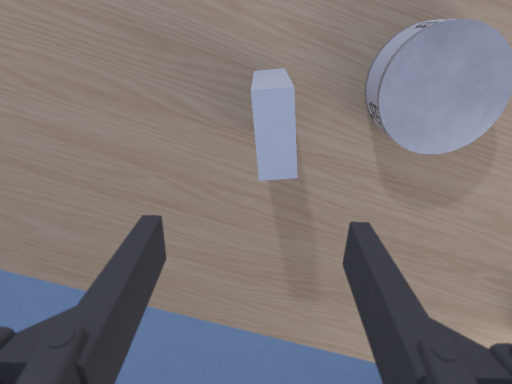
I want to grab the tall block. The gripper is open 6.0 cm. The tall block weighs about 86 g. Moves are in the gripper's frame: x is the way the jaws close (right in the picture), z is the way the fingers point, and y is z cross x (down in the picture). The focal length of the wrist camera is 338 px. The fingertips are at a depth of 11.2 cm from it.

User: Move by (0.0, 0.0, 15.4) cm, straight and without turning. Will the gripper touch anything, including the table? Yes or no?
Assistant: No

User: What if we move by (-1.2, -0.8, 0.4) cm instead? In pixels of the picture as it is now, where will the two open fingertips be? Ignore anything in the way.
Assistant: (130, 209) and (311, 215)

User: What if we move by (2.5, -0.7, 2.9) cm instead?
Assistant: (245, 184) and (395, 189)

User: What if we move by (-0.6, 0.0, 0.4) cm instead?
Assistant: (149, 230) and (324, 236)

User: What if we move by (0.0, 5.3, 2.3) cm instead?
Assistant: (187, 305) and (317, 309)

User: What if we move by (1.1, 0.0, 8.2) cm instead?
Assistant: (223, 154) and (333, 157)

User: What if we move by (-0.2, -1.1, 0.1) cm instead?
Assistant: (154, 206) and (343, 212)
